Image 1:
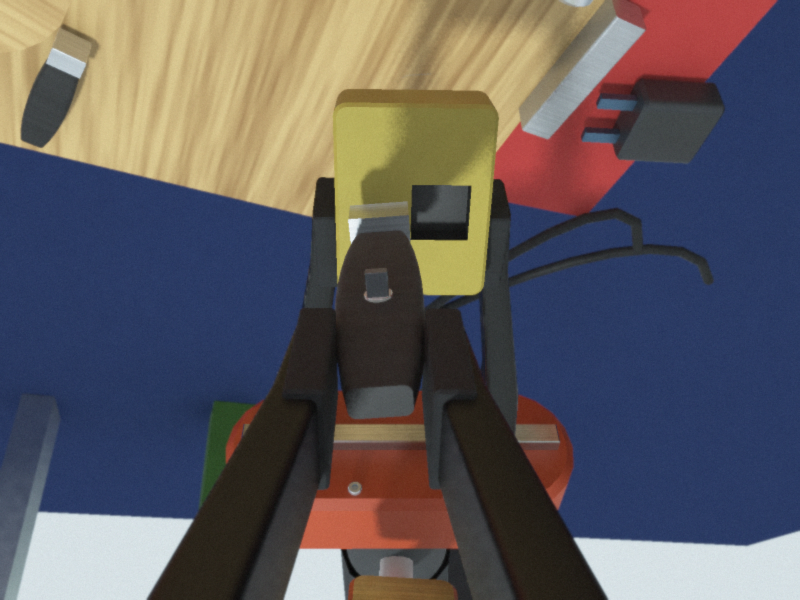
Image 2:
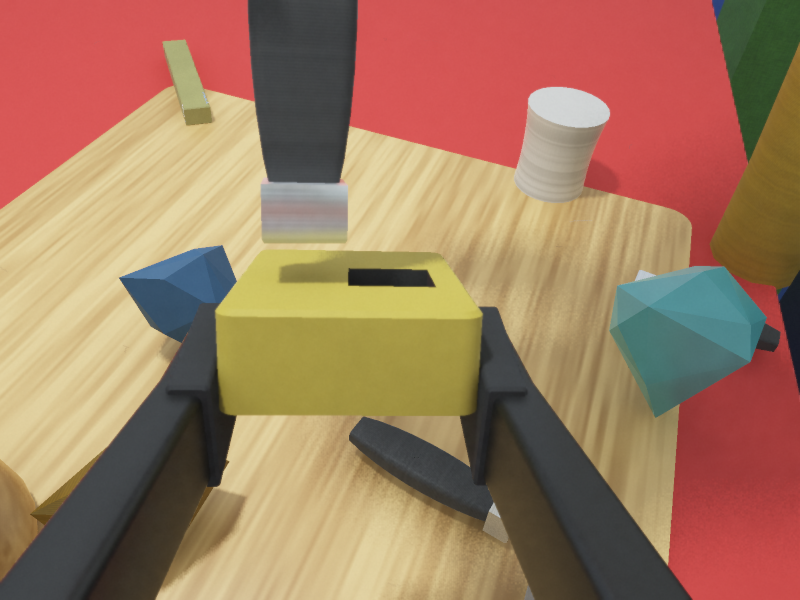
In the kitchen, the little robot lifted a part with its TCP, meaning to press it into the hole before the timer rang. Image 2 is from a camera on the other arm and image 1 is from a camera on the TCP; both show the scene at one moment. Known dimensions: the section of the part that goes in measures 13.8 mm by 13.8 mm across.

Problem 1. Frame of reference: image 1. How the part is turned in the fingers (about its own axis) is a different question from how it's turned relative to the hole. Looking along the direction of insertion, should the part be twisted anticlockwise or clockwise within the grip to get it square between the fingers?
clockwise
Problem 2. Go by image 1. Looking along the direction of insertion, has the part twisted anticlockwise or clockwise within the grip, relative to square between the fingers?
anticlockwise
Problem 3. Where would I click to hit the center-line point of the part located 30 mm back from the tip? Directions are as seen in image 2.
(303, 51)
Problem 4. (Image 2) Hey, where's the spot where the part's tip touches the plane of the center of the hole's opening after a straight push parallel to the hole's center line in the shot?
(304, 277)
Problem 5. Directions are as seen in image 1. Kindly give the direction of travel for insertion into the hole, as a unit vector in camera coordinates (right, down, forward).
[-0.02, -0.49, 0.87]
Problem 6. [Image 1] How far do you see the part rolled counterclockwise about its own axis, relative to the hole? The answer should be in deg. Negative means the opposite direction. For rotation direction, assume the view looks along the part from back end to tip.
5
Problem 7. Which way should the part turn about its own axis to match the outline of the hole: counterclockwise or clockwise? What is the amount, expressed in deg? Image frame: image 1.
clockwise, 5 deg
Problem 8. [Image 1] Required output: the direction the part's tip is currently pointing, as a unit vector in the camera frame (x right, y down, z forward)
[-0.02, -0.49, 0.87]
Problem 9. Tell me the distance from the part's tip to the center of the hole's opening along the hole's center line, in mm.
7.1 mm
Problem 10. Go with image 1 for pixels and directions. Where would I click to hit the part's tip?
(381, 229)
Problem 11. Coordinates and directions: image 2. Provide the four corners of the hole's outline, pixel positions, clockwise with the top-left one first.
(348, 268), (427, 269), (436, 287), (347, 286)
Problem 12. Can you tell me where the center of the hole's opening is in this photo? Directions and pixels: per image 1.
(440, 213)
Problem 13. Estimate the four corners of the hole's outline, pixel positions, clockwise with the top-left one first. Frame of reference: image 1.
(411, 184), (471, 185), (467, 240), (410, 240)
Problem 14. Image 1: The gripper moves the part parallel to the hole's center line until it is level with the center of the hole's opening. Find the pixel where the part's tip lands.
(381, 218)
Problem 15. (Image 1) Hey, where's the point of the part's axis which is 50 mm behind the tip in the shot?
(380, 337)
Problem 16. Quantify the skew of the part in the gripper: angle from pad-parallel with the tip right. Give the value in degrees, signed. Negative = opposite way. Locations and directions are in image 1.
0
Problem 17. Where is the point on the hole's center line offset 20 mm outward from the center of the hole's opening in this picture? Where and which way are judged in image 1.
(446, 245)
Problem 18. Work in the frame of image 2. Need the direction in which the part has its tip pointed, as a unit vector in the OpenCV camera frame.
[-0.03, 0.97, 0.25]
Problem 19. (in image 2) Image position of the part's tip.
(304, 237)
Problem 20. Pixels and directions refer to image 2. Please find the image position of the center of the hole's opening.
(390, 277)
